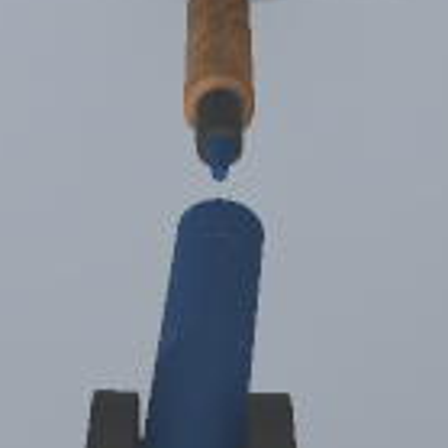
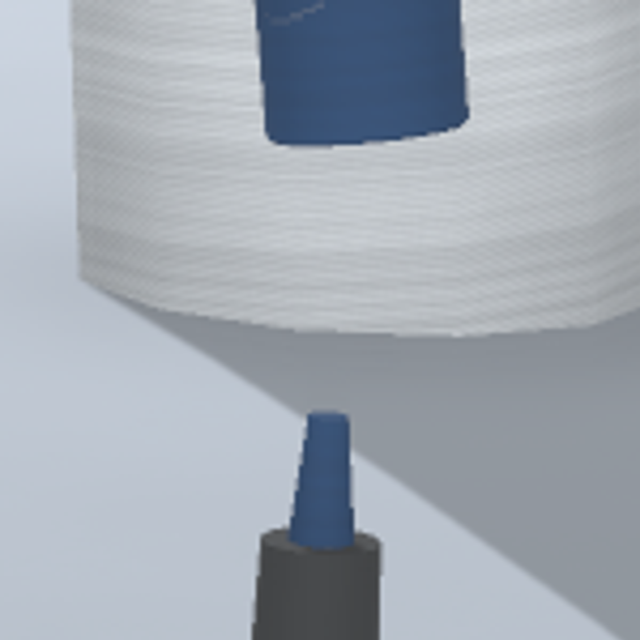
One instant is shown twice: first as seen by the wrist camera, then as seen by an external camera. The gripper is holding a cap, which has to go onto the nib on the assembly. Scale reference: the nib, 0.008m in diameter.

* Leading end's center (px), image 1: (220, 231)
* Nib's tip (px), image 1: (219, 174)
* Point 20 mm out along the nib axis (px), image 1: (220, 252)
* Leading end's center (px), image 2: (367, 132)
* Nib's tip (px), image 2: (328, 415)
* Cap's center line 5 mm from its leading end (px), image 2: (360, 47)
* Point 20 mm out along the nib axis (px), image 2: (348, 82)
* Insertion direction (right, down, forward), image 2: [-0.03, 0.96, 0.29]
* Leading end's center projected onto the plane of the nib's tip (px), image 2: (350, 416)
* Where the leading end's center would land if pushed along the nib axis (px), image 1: (220, 166)
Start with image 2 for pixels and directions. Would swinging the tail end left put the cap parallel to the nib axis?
No
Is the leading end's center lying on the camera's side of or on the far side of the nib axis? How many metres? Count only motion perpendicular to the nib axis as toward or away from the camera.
Far side, 0.0002 m
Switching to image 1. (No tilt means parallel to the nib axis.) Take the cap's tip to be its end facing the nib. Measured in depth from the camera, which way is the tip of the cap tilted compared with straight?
Toward the camera
